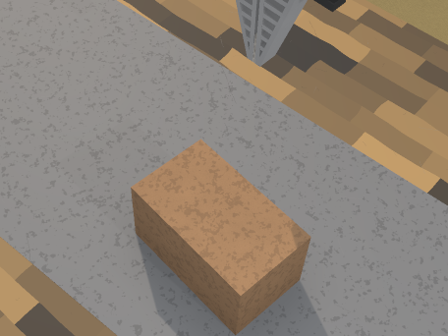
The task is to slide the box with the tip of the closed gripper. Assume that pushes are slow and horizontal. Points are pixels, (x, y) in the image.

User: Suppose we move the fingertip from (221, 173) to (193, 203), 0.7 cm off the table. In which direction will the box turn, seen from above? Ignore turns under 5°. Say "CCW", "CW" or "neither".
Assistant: CCW
